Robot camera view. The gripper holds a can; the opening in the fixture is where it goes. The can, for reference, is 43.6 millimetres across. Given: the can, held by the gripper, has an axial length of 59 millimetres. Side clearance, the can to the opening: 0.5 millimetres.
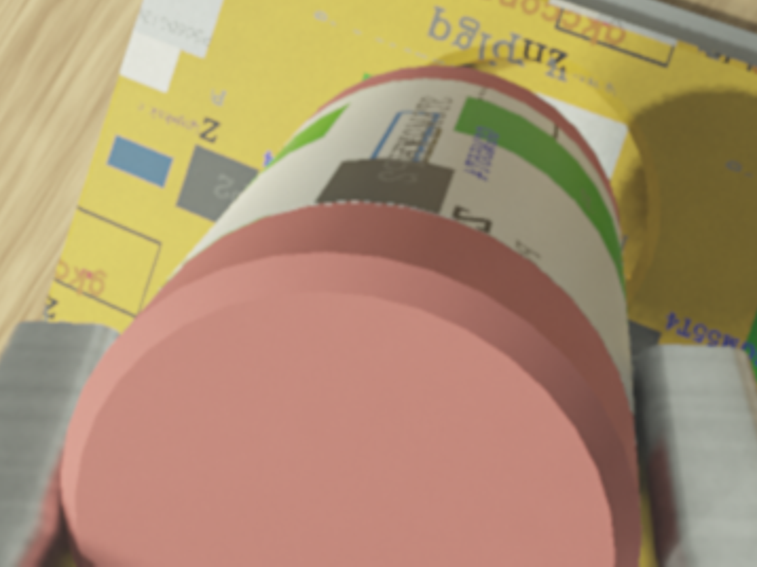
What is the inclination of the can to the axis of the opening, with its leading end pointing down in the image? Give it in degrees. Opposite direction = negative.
-14
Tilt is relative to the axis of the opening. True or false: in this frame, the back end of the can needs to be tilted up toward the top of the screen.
True
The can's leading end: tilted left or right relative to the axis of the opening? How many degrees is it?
7° left
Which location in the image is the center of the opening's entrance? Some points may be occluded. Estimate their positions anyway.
(499, 202)
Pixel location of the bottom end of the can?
(443, 231)
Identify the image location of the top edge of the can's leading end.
(438, 77)
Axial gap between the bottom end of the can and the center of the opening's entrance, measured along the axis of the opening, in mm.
Hard to tell from nearly end-on: roughly 19 to 37 mm. A look from the side would help.
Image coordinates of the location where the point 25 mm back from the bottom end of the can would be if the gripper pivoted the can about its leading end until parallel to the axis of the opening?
(378, 264)
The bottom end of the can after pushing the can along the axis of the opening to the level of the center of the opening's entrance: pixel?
(500, 202)
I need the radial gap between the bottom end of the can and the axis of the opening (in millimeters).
0.0
